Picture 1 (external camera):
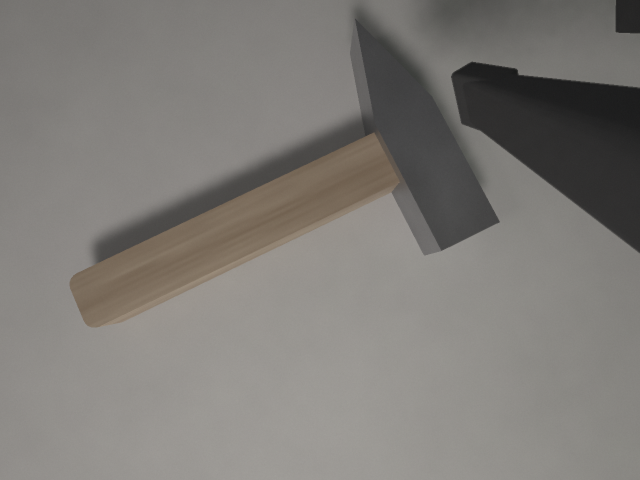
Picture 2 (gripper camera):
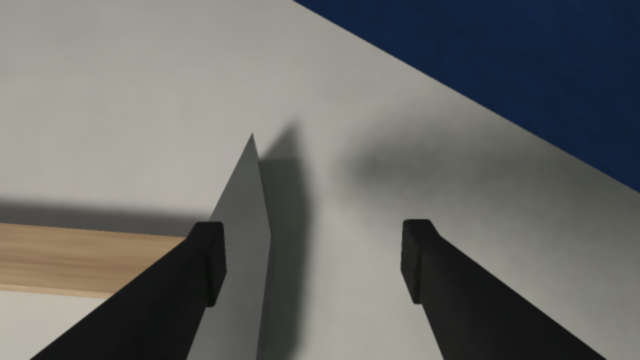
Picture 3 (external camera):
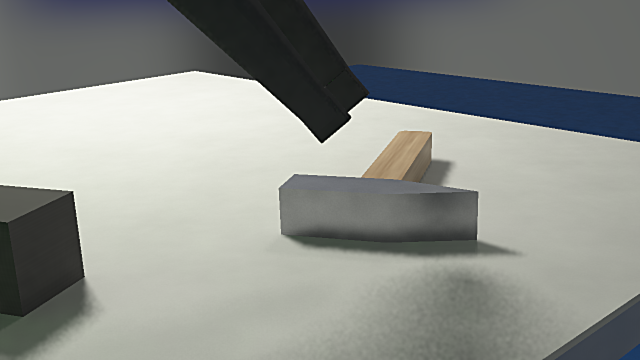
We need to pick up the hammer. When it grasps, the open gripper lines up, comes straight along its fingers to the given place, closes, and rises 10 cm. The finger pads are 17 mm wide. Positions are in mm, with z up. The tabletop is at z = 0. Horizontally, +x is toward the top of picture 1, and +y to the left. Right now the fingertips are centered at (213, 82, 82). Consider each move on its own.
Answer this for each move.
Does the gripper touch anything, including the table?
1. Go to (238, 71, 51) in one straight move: No.
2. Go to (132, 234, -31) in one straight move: Yes.
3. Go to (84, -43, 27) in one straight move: Yes.
